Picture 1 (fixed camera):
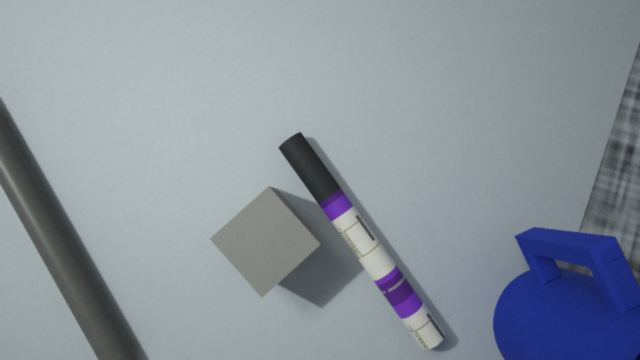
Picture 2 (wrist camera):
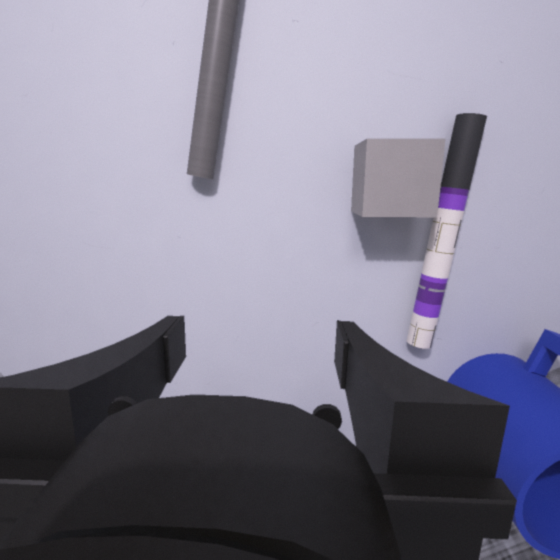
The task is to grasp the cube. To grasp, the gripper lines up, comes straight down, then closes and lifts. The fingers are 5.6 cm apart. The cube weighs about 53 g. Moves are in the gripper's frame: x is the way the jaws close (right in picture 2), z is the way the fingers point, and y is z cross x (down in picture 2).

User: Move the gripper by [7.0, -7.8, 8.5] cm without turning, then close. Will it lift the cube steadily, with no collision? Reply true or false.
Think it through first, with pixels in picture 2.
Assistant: Open fingertips: [352, 142] and [457, 144]
Their height above the table: 2.5 cm
Way in: clear.
The fingers overlap it by 1.4 cm from their tips.
Width at the pads: 3.8 cm
Once gripped, the pads press on it head-on.
Weight: about 53 g
Center of mass: [392, 179], 1.7 cm horizontally from the middle of where it's gripped
The pads can hold that.
Answer: true

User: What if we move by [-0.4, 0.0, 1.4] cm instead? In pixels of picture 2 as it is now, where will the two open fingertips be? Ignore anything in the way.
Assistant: [186, 322] and [322, 326]

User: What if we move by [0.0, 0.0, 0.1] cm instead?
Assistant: [186, 335] and [334, 339]

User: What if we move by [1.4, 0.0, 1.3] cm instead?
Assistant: [228, 324] and [366, 329]

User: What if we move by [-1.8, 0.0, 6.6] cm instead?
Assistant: [185, 286] and [287, 289]
